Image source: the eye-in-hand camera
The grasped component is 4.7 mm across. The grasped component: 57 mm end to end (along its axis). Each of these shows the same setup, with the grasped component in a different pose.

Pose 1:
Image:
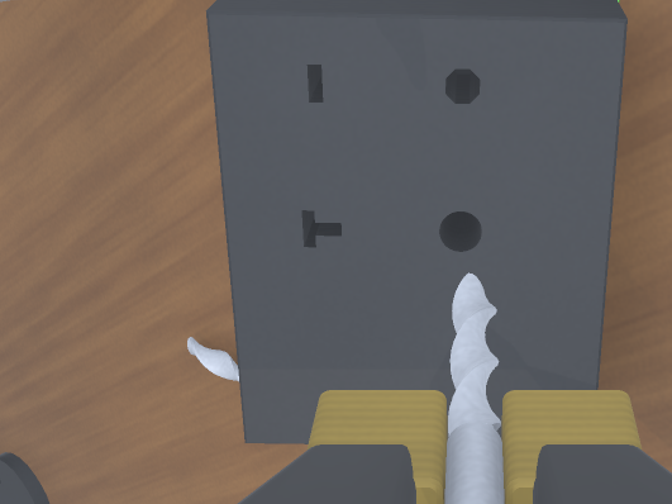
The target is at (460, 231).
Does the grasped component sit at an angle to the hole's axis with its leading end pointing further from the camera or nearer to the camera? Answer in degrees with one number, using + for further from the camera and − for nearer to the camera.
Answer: 0

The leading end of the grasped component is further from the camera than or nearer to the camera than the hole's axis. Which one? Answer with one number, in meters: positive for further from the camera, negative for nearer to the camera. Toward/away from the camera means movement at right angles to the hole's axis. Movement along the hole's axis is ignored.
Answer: -0.001
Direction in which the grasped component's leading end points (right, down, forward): [0.00, -0.49, 0.87]

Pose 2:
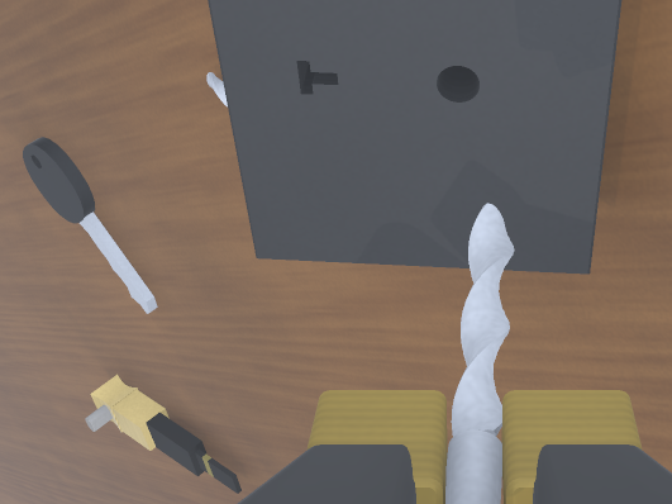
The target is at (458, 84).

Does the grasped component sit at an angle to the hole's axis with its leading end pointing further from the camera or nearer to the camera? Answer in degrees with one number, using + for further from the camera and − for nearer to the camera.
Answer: 6

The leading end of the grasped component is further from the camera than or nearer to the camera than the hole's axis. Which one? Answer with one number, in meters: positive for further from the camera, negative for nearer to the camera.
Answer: -0.004
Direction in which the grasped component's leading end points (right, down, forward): [0.06, -0.71, 0.70]

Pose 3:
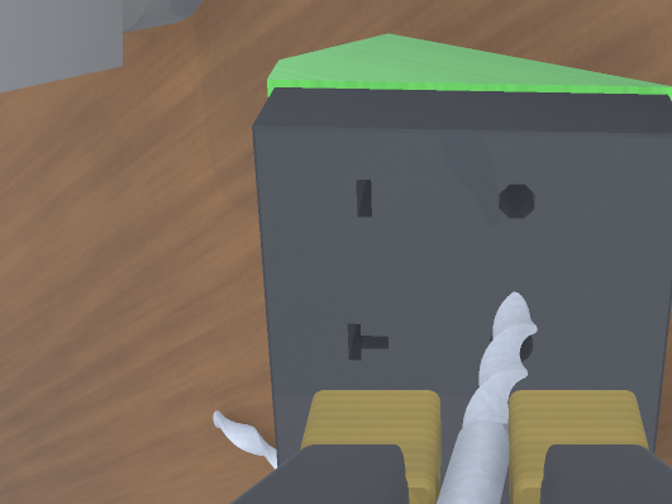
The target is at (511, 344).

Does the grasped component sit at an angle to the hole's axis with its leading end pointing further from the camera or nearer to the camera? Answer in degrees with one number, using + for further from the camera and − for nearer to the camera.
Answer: 5

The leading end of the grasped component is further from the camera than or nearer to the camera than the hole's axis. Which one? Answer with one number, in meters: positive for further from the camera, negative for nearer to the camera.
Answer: -0.008
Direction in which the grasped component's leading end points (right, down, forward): [0.13, -0.43, 0.90]

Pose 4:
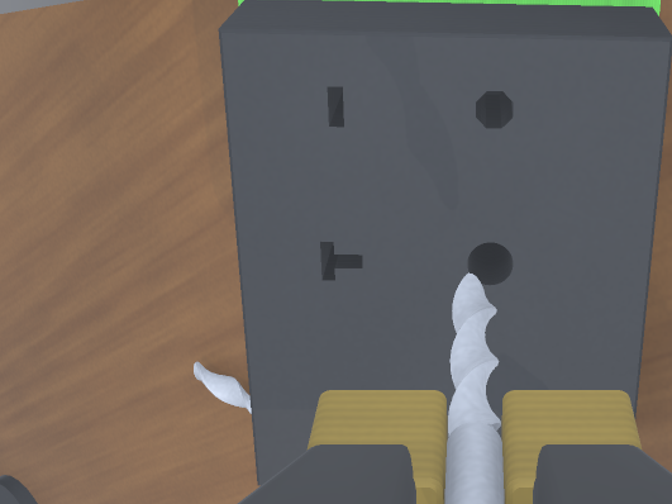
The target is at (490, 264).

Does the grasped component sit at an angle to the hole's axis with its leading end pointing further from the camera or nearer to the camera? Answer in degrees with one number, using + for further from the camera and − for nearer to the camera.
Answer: 0

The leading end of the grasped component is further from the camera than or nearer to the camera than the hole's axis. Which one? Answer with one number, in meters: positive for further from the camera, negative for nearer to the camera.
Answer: 0.000
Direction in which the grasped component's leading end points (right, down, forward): [0.00, -0.49, 0.87]

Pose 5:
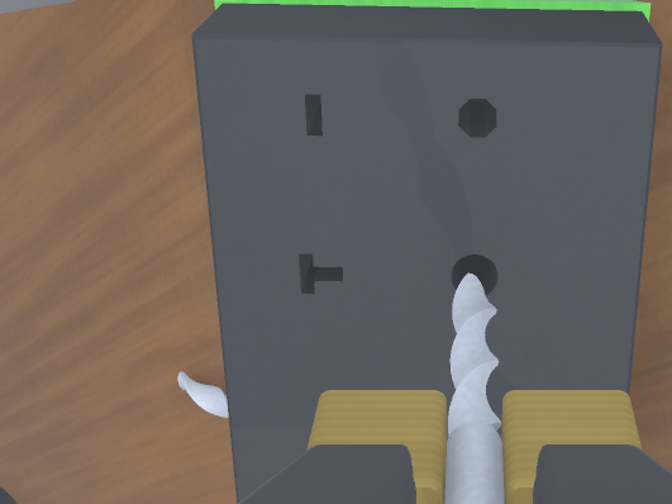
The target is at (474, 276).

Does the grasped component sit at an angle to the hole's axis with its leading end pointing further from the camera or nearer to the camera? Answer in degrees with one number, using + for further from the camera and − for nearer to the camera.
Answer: 0

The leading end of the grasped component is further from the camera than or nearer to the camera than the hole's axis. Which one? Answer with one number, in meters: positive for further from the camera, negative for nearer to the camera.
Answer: 0.000
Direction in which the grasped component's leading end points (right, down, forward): [0.00, -0.49, 0.87]

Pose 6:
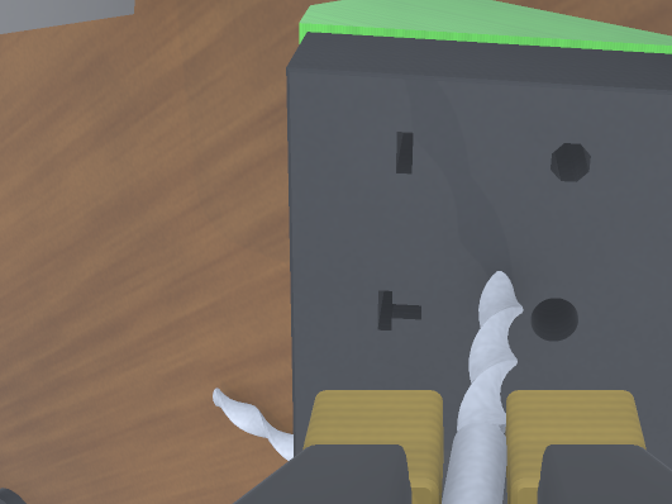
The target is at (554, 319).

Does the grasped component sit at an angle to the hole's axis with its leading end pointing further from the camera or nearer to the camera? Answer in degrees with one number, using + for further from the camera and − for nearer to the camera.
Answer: 0

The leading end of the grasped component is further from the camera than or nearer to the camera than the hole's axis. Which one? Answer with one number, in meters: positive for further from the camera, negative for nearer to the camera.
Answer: -0.004
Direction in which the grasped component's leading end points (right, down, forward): [0.08, -0.50, 0.86]

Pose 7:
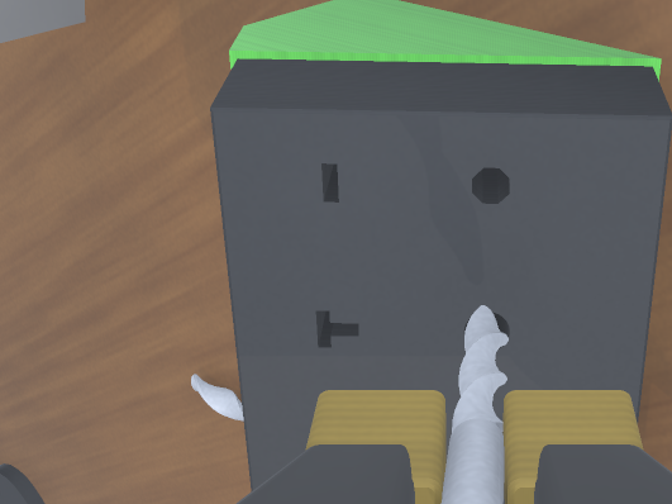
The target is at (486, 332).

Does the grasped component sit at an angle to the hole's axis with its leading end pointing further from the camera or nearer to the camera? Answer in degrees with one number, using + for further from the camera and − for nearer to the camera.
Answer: 11

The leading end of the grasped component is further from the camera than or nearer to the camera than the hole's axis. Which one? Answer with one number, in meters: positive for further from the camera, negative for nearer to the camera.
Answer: -0.003
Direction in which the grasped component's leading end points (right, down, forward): [0.04, -0.38, 0.92]
